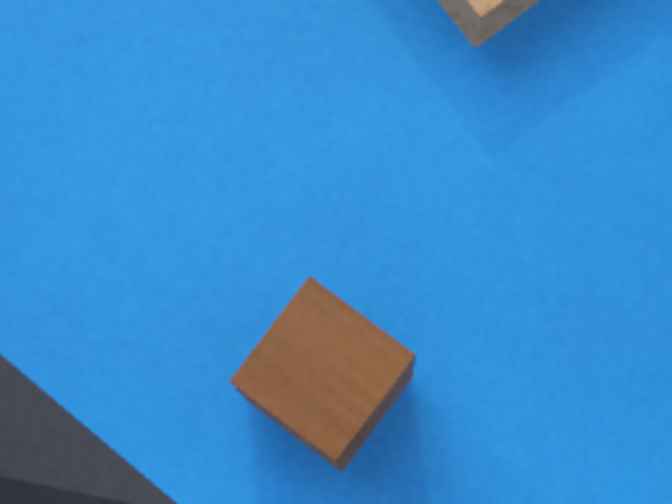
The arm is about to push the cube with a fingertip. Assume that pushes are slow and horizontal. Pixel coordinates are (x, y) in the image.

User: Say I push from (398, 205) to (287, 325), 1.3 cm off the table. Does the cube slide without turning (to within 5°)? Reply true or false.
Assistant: false
